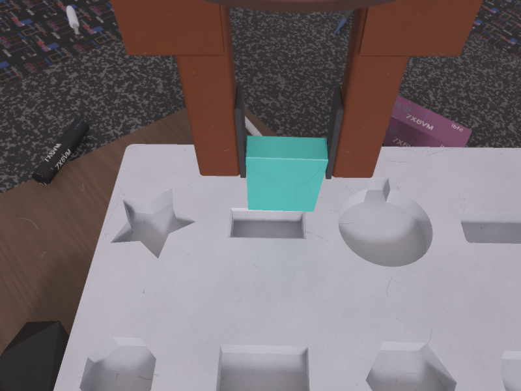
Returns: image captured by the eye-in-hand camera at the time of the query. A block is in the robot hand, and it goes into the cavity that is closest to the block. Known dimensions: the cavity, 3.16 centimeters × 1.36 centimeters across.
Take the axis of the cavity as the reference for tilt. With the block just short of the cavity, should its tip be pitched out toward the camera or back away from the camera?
Out toward the camera
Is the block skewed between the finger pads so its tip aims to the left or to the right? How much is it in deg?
2° left
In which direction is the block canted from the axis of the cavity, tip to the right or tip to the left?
left
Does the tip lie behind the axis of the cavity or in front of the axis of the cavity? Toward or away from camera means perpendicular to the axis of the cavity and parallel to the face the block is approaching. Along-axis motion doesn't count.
behind
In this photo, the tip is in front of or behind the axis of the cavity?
behind
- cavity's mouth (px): [267, 223]
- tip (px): [280, 201]
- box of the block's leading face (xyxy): [248, 191, 313, 212]
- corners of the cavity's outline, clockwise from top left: [232, 209], [303, 210], [303, 237], [230, 235]
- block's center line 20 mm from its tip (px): [283, 177]
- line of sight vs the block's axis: 26°
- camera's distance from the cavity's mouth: 18.6 cm
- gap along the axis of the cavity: 1.4 cm
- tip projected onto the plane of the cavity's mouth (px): [280, 220]
